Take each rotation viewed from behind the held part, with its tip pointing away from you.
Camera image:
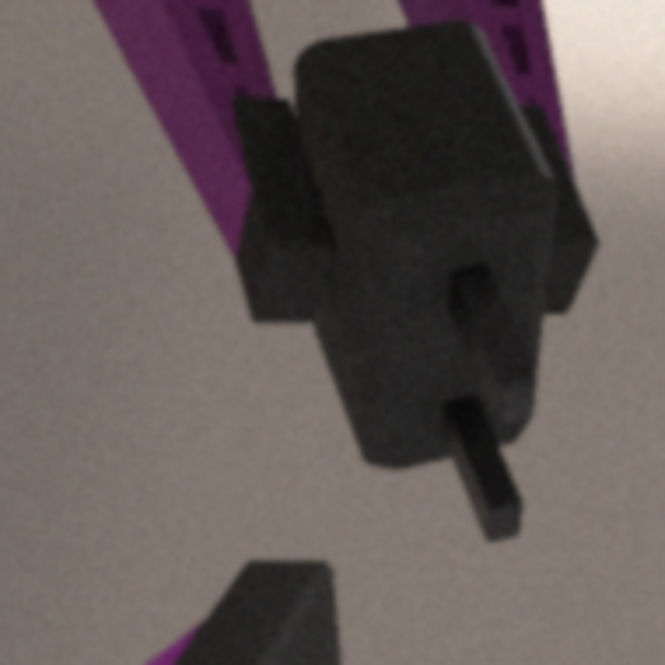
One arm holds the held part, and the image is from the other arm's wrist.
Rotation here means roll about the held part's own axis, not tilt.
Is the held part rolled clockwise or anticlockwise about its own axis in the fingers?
Clockwise

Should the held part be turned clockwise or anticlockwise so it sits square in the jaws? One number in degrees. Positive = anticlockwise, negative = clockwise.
12
